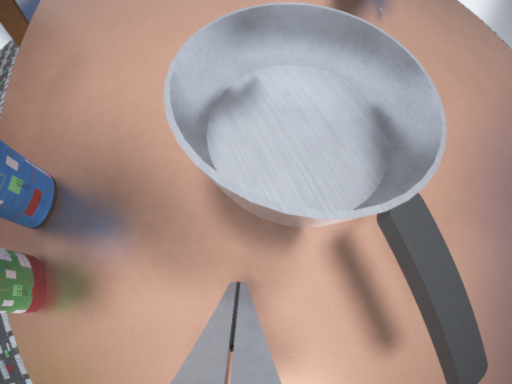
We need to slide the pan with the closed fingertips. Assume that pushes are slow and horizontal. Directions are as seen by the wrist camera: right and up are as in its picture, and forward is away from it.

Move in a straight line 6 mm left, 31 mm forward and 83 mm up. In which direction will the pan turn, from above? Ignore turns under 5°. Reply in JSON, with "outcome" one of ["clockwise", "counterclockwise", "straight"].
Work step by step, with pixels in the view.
The push goes from (238, 285) to (232, 132).
In the view, it goes mostly up.
The center of mass is at (310, 118). Projected to the push's height, it's at (311, 113).
The push's line passes left of the center of mass.
Pushing up, left of the center of mass, turns it clockwise.
Answer: {"outcome": "clockwise"}
